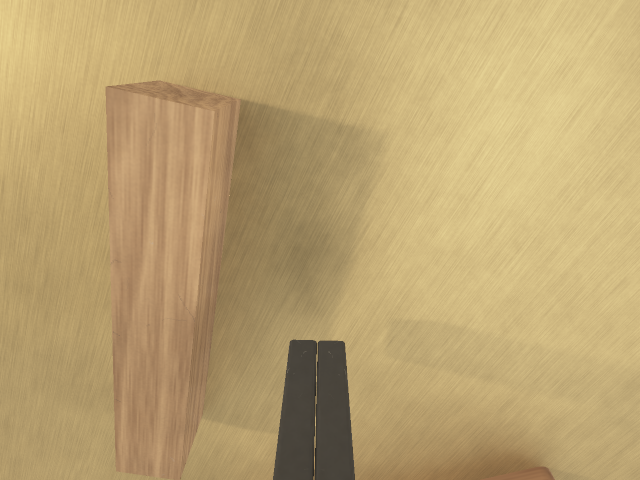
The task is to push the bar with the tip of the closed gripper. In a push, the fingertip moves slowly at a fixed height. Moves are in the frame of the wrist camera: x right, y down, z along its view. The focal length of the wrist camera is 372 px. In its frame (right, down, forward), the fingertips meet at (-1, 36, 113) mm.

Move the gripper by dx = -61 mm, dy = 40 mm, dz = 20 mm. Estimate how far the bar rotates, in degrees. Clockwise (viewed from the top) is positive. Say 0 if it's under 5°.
15

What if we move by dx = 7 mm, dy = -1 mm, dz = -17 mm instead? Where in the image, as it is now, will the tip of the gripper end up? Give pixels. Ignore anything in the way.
(344, 376)
